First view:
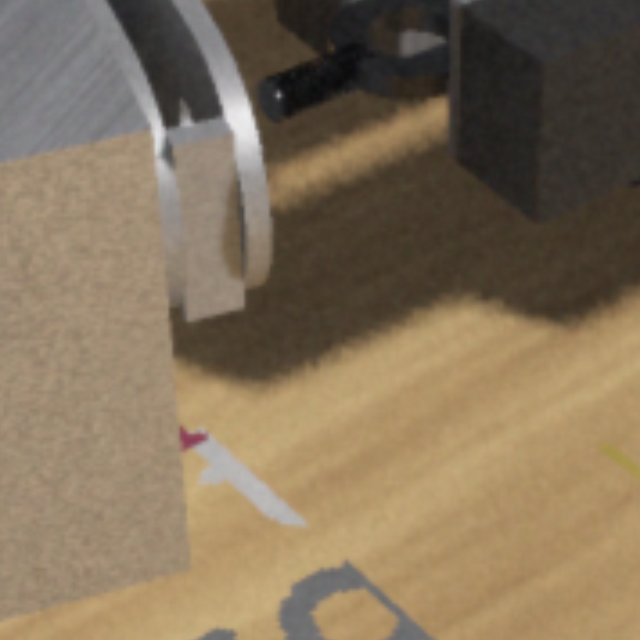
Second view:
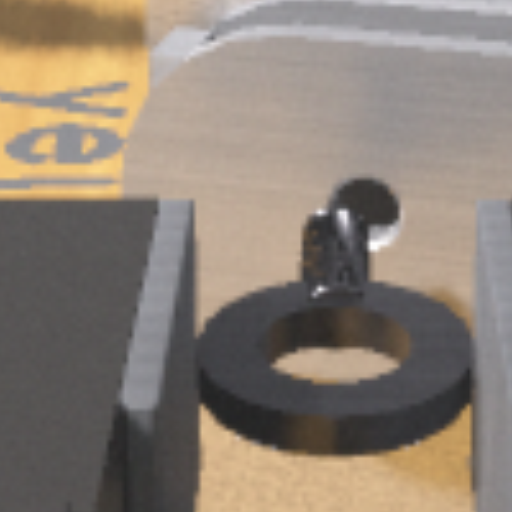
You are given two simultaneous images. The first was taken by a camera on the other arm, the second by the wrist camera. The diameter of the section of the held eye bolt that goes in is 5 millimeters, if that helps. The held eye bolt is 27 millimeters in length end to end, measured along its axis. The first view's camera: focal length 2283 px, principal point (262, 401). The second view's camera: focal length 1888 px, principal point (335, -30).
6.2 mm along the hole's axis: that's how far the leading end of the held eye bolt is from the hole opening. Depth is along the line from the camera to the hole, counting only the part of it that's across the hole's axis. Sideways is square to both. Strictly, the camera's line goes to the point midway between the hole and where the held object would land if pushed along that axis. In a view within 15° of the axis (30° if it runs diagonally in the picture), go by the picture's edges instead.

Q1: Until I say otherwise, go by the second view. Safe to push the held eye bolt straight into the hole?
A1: No. Tilt the held eye bolt's rear end 13° left and 7° to the far side, pivoting on its tip. Move the held eye bolt 1.0 mm right. Then push it straight in.
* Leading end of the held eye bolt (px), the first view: (268, 101)
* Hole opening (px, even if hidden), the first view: (210, 117)
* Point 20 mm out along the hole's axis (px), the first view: (389, 77)
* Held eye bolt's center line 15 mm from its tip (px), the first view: (385, 54)
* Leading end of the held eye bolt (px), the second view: (335, 235)
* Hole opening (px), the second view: (365, 212)
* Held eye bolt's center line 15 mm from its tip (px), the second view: (335, 337)
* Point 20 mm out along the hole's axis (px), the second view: (293, 338)
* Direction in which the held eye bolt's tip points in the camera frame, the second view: [0.00, -0.31, 0.95]
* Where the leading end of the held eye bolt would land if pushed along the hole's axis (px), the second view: (355, 200)
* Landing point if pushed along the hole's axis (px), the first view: (211, 114)
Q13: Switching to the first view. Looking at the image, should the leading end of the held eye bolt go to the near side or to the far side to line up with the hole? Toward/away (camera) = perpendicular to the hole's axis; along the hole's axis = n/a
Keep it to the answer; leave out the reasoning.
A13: Far side
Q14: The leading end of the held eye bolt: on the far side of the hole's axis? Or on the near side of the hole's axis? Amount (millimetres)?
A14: 1.1 mm to the near side
